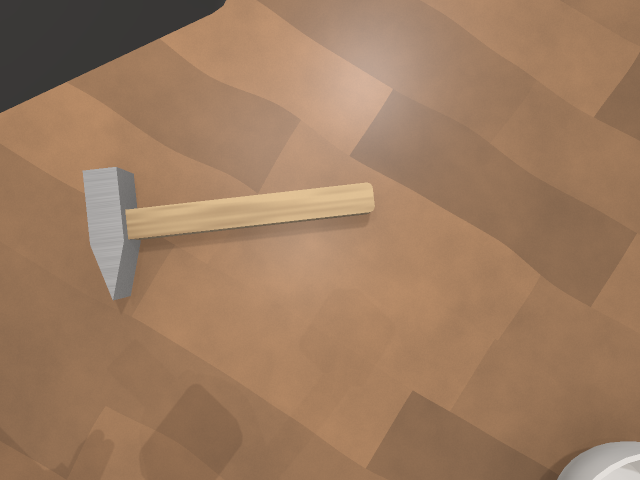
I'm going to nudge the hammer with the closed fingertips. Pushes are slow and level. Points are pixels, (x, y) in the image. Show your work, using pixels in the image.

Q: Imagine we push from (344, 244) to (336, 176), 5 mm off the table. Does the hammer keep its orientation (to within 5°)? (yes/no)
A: Center of mass: (130, 221)
Looking along the push, its line passes 131 mm right of the center of mass.
Pushing on the right turns it counterclockwise.
Answer: no
